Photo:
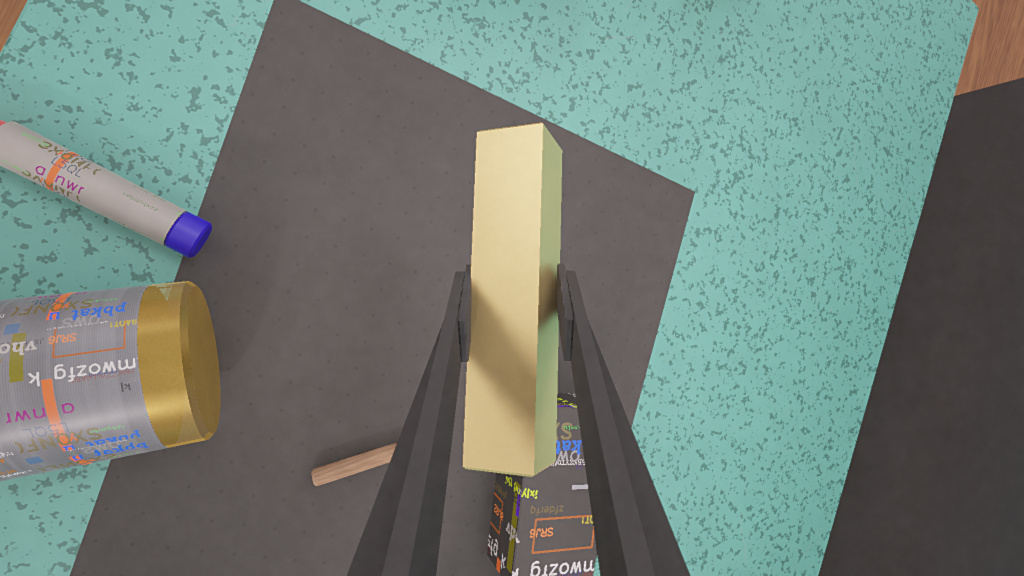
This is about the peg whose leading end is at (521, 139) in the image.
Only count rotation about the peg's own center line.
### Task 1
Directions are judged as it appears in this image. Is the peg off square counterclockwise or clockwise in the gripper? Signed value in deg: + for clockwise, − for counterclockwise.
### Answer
-20.5
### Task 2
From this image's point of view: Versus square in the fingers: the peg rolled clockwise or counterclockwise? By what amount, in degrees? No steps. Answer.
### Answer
counterclockwise, 20.5°
